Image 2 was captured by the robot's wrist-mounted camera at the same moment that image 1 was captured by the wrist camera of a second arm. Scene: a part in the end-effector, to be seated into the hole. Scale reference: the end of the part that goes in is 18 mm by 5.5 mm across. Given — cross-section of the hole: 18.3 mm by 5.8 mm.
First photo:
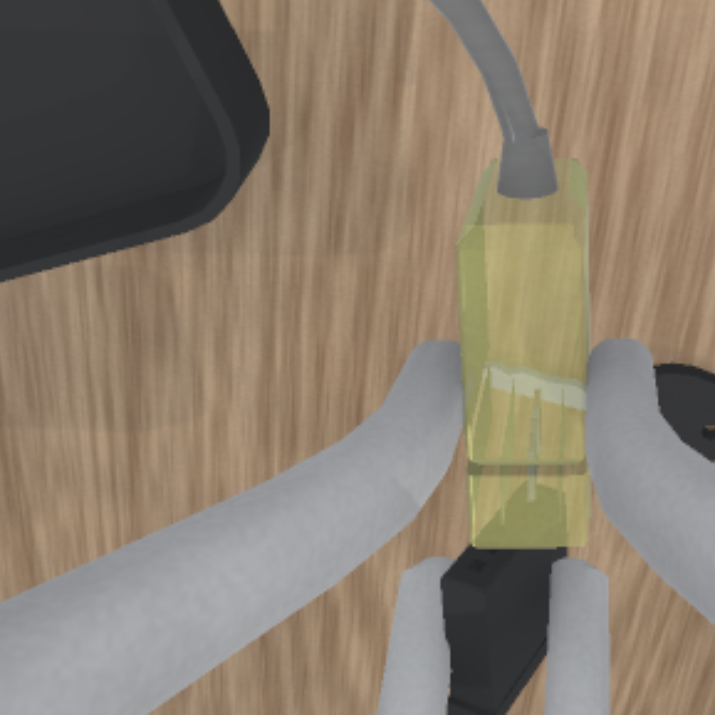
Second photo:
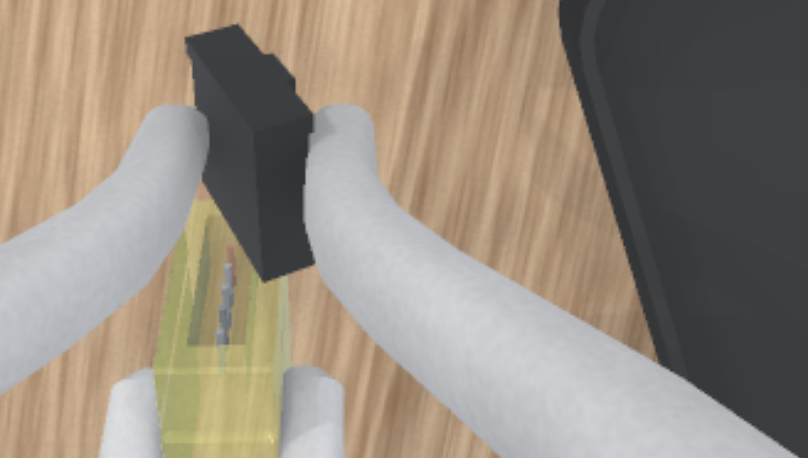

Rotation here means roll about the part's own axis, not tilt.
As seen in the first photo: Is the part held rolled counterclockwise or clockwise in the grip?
Clockwise
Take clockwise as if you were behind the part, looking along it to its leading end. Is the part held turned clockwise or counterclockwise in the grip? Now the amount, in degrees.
Counterclockwise, 26°
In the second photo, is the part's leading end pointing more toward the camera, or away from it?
Away
